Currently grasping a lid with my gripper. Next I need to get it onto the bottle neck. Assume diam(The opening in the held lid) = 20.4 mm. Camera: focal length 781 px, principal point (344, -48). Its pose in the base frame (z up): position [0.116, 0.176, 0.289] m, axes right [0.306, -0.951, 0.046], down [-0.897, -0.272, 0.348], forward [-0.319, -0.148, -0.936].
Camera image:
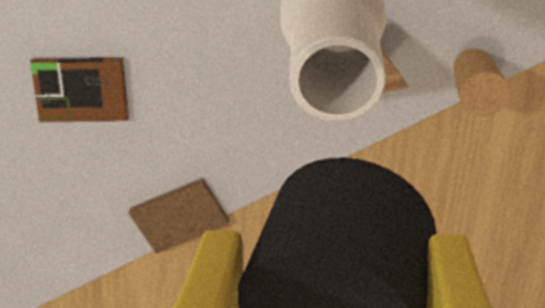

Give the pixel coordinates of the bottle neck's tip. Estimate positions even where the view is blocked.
(337, 80)
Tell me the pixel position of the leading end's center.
(354, 223)
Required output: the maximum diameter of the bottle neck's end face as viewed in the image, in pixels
96 px
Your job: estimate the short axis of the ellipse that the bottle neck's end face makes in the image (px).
84 px
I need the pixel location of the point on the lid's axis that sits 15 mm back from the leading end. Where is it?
(331, 303)
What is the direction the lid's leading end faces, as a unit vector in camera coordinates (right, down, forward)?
[0.22, -0.40, 0.89]
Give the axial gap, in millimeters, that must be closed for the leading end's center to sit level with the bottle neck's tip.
44.1 mm
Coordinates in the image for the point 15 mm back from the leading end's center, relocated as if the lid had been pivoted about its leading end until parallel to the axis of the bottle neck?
(361, 300)
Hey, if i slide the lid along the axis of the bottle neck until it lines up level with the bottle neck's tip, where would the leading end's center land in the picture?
(341, 75)
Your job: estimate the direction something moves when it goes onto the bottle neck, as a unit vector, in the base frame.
[0.00, 0.00, -1.00]
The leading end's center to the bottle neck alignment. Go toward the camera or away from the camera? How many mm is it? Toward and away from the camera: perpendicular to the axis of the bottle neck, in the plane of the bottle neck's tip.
Away, 1.0 mm
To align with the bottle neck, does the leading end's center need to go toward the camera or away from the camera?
Away
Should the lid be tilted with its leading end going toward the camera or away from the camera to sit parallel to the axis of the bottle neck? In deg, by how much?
Away, 2.5°
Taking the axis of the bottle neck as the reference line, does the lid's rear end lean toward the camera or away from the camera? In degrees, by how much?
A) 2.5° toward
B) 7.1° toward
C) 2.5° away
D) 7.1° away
C
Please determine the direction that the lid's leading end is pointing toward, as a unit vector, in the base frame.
[0.14, -0.23, -0.96]
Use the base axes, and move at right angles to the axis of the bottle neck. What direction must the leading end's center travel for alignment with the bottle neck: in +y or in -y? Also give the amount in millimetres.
+y, 0.4 mm
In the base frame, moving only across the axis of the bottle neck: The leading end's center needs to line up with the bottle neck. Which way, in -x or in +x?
-x
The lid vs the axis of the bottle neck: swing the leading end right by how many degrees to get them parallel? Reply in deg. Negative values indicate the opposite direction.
-15.4
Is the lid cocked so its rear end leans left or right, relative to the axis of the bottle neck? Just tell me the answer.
Left
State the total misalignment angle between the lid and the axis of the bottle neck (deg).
15.6°
